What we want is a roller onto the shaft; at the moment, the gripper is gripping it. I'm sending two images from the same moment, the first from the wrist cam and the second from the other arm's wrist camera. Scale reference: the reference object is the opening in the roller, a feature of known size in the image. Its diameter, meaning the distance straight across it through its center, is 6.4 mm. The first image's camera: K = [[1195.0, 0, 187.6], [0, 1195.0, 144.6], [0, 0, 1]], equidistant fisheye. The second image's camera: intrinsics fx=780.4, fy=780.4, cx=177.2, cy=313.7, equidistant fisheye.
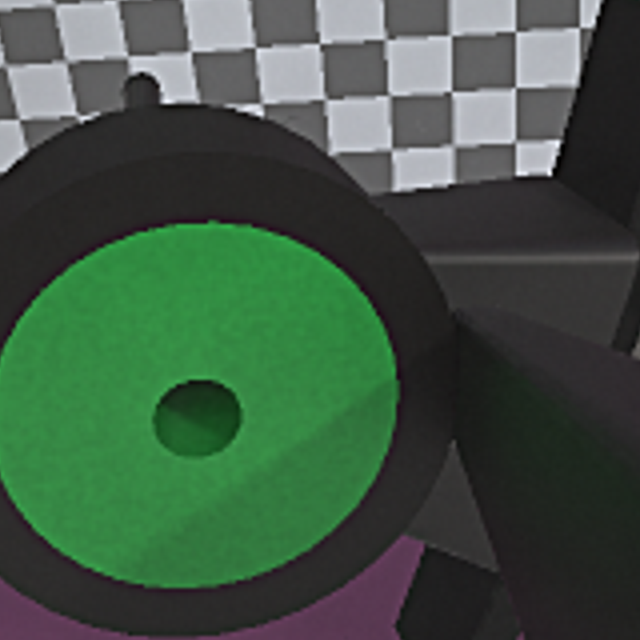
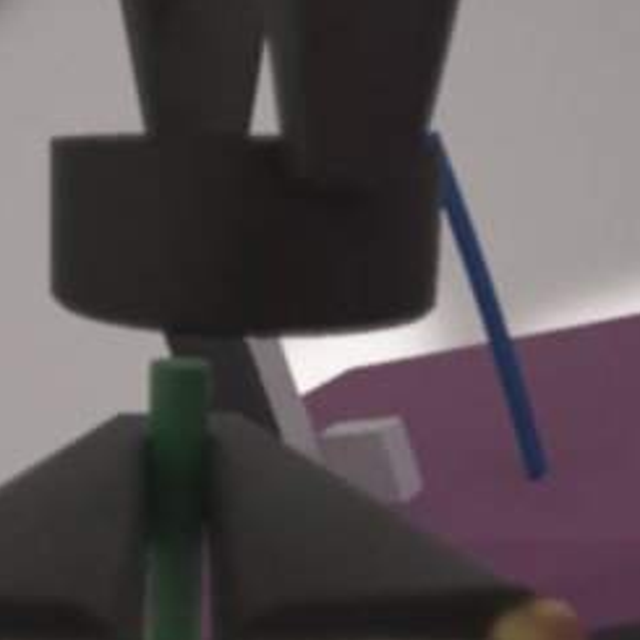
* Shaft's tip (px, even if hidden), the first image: (176, 373)
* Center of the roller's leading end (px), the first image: (171, 331)
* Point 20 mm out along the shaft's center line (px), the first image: (189, 480)
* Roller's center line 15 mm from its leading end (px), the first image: (195, 412)
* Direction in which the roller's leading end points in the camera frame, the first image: [-0.13, -0.25, 0.96]
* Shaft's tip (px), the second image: (180, 362)
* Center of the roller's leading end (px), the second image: (243, 297)
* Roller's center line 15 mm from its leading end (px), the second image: (246, 152)
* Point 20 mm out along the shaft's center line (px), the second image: (184, 163)
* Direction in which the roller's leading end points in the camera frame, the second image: [-0.01, 0.98, 0.19]
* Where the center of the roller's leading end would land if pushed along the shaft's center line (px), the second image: (241, 359)
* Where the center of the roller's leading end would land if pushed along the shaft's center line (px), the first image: (168, 304)
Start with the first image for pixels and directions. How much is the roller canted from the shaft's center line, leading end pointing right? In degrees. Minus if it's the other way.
-4
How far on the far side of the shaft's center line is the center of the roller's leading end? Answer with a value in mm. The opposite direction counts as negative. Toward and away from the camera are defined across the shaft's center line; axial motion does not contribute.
-6.8
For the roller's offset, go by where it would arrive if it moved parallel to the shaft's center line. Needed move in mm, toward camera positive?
-6.8 mm
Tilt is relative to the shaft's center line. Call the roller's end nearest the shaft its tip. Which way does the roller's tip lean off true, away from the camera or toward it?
Toward
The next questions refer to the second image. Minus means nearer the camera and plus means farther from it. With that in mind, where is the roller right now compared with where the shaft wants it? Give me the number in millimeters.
+2.5 mm
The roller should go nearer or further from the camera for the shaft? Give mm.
Nearer, 2.5 mm.
